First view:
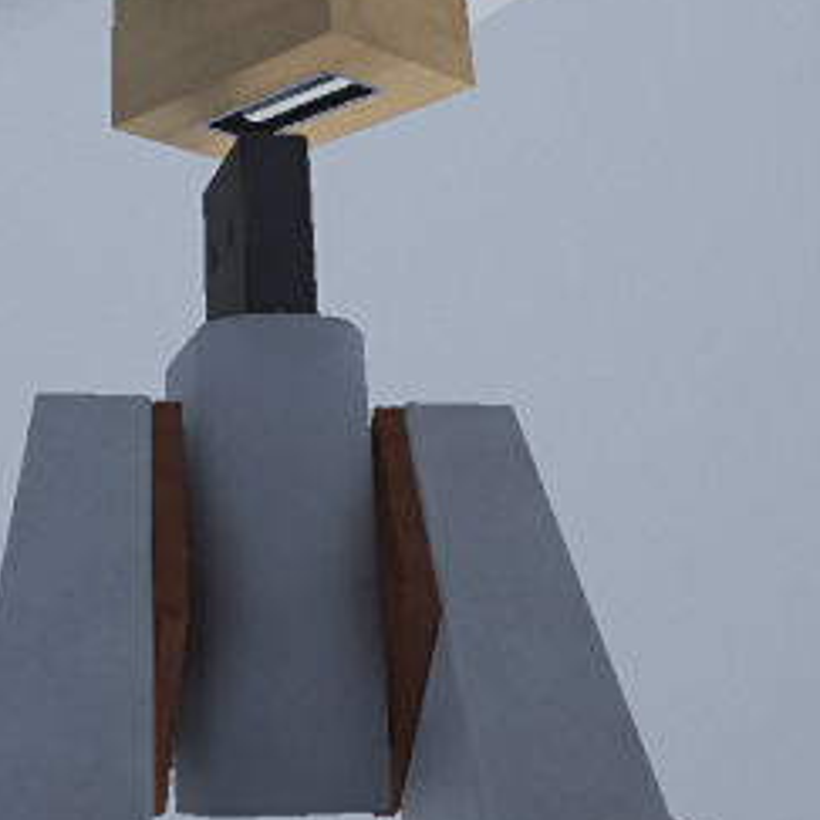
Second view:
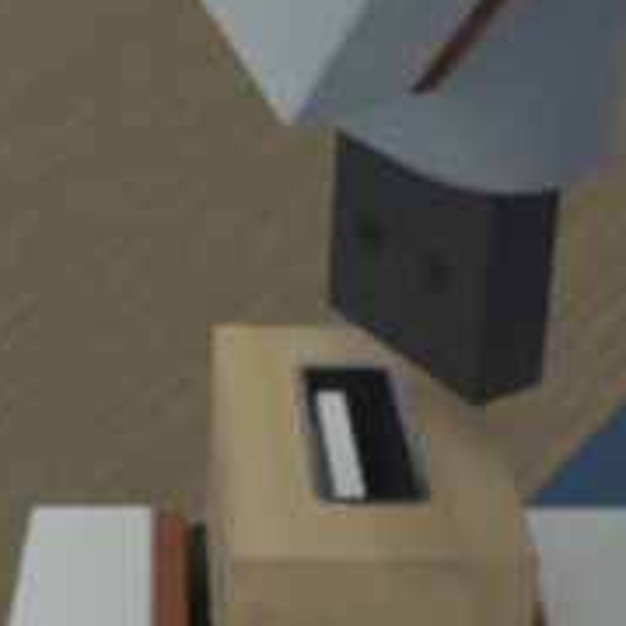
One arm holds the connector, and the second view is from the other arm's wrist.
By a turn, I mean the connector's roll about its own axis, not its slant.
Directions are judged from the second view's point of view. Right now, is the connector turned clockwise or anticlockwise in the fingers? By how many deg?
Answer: clockwise, 7 degrees
